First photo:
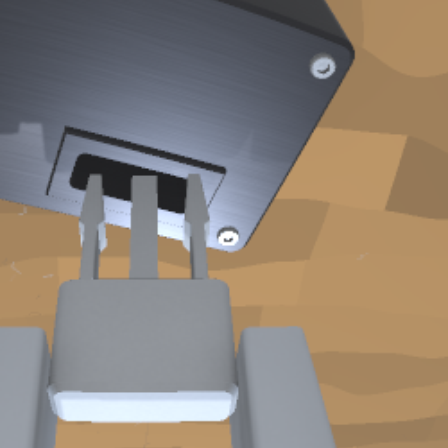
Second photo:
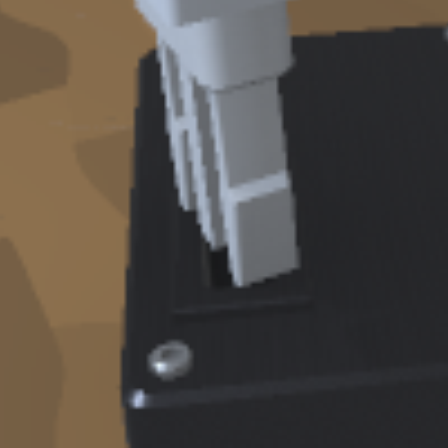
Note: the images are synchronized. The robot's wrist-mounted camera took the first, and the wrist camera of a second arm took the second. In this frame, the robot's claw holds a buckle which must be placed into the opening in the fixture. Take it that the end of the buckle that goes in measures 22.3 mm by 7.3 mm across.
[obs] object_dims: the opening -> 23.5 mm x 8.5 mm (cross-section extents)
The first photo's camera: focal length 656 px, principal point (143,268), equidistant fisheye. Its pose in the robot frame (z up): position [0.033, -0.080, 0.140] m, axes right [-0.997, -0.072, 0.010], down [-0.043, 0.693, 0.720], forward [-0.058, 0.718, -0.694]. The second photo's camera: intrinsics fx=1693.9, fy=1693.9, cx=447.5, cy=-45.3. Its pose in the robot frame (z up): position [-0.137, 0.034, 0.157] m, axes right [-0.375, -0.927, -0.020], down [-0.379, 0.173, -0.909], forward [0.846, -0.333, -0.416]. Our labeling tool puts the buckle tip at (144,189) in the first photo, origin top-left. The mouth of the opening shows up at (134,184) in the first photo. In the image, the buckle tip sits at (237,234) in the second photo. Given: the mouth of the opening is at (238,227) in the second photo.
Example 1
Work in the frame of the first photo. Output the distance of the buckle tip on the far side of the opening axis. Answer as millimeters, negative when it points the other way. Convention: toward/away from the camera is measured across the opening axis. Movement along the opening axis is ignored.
0.7

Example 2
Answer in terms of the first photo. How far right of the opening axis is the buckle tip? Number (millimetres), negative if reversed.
1.9

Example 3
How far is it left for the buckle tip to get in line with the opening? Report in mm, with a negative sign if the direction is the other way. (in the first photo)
1.9

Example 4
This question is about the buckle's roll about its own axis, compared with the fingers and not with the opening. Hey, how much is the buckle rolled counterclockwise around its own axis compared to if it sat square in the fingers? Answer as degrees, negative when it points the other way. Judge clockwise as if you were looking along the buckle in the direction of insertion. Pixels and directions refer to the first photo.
1.0

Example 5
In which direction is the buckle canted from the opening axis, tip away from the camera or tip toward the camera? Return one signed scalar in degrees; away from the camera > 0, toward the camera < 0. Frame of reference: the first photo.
-1.9

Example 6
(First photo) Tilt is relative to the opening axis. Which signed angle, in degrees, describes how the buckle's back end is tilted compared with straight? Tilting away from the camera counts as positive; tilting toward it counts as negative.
+1.9°

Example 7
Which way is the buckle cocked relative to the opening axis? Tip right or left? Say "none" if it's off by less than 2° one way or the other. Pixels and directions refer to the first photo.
none

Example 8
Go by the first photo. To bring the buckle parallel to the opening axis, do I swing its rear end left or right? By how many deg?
Right, 1.0°

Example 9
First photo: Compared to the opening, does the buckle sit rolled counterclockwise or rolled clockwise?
Counterclockwise

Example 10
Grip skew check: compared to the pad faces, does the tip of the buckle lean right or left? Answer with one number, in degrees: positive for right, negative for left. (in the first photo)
0.4

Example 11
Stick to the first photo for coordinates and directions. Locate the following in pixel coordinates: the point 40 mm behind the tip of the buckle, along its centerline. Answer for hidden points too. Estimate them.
(143,373)

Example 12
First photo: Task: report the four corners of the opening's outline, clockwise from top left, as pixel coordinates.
(78,151), (202,182), (186,215), (67,186)

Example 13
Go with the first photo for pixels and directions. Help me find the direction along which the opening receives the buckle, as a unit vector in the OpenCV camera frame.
[-0.01, -0.72, 0.69]

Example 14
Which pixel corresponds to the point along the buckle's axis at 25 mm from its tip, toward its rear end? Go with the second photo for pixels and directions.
(213,44)

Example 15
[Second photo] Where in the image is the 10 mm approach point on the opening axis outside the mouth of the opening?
(232,154)

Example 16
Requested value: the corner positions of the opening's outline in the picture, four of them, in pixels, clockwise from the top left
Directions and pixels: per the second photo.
(201,178), (270,172), (279,282), (203,290)

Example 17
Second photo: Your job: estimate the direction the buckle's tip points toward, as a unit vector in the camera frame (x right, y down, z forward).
[0.06, 0.91, 0.42]

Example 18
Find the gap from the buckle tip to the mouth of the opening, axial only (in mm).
0.4 mm

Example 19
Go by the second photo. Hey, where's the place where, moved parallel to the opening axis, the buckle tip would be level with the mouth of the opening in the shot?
(238,237)

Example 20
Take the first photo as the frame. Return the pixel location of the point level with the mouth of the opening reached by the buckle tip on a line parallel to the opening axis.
(144,187)
